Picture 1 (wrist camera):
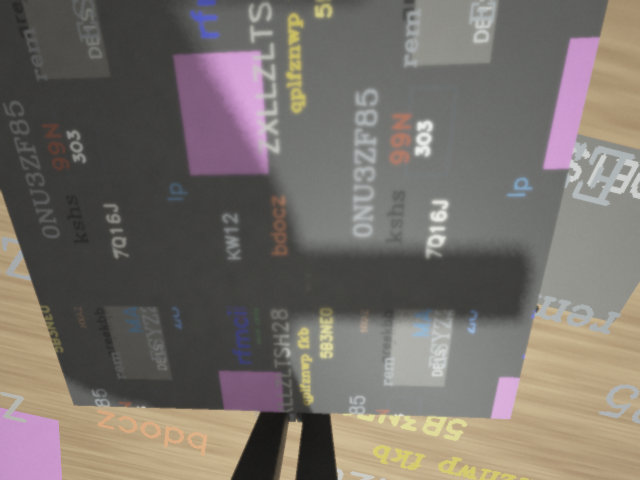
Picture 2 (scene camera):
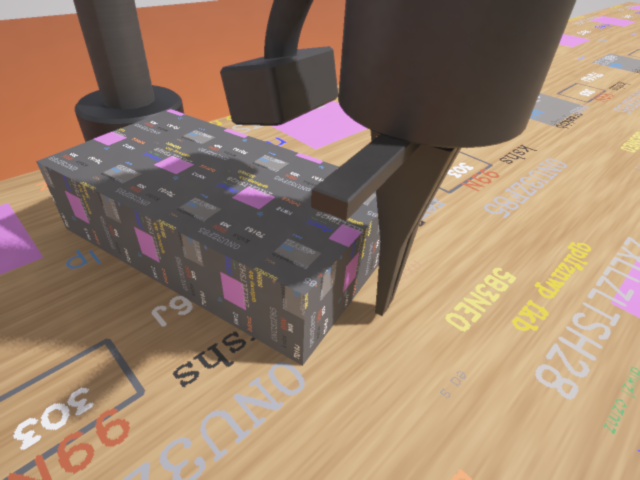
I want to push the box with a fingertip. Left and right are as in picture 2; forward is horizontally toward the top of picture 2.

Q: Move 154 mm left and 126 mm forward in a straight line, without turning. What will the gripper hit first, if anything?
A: The box
